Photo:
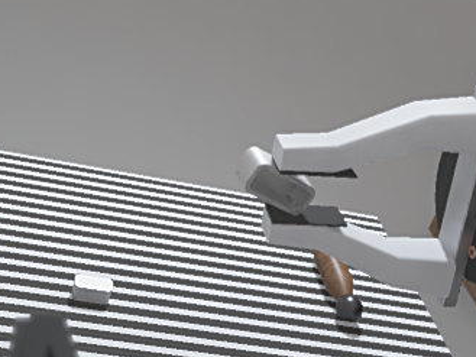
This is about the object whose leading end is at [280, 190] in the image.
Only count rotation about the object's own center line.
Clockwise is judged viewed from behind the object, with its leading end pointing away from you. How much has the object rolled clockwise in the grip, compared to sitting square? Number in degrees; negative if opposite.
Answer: -27
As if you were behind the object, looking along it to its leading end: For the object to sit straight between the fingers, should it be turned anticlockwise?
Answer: no
